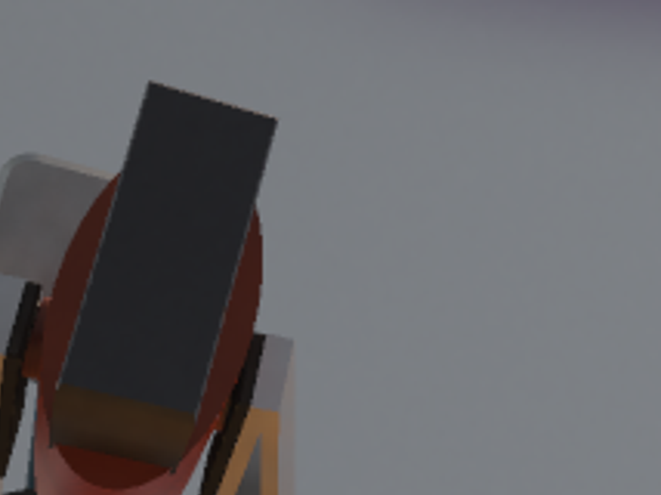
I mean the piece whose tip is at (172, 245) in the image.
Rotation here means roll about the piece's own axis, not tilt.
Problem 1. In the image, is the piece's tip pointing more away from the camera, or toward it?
Toward
